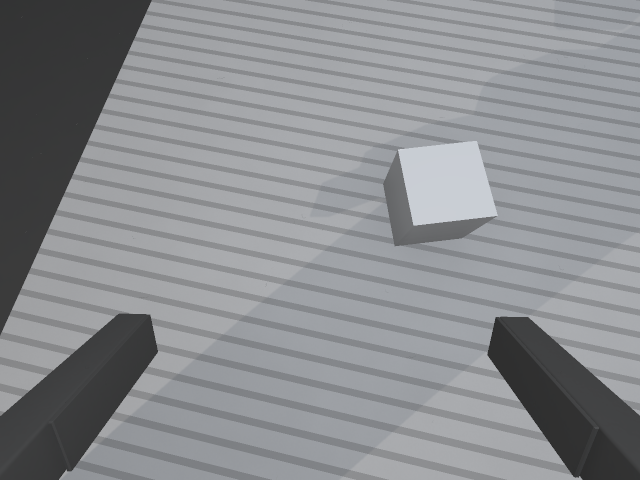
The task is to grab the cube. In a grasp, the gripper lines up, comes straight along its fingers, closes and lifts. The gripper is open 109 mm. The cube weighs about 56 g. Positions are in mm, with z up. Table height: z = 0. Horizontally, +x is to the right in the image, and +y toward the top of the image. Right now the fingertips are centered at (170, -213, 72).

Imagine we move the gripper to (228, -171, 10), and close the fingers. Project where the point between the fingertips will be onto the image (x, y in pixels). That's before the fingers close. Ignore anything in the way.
(427, 250)

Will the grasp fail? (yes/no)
yes

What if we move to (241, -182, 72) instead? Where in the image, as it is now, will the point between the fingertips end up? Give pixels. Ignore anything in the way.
(525, 241)

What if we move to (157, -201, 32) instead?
(293, 303)

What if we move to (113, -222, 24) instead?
(197, 351)

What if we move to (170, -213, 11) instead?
(322, 331)
